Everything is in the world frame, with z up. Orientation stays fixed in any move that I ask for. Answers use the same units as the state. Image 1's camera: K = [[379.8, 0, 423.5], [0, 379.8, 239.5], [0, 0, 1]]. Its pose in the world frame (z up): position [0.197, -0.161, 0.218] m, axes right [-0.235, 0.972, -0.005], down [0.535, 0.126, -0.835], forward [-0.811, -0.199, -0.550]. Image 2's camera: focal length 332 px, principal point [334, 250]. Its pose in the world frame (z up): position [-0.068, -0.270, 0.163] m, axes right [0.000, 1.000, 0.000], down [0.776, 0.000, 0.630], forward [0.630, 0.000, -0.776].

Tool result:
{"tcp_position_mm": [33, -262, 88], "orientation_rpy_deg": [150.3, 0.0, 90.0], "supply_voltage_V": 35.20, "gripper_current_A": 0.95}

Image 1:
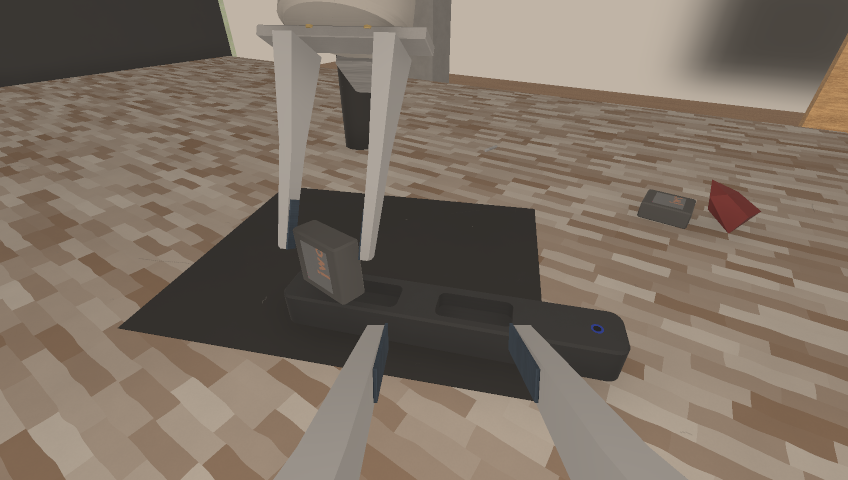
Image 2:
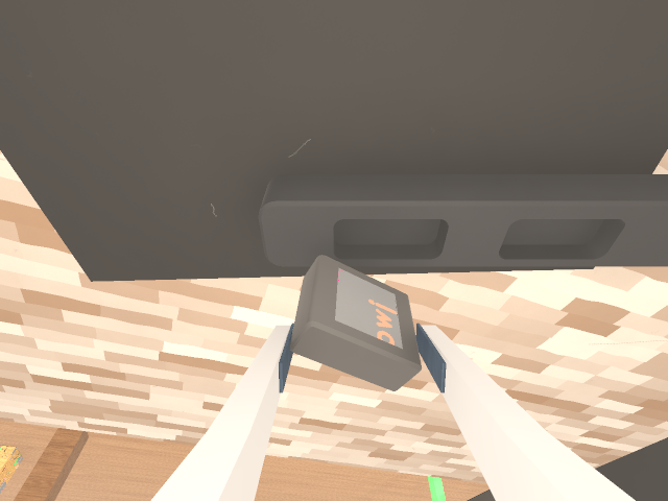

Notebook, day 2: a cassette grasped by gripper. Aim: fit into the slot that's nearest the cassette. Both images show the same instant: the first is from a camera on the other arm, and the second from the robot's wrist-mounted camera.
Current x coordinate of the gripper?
33 mm
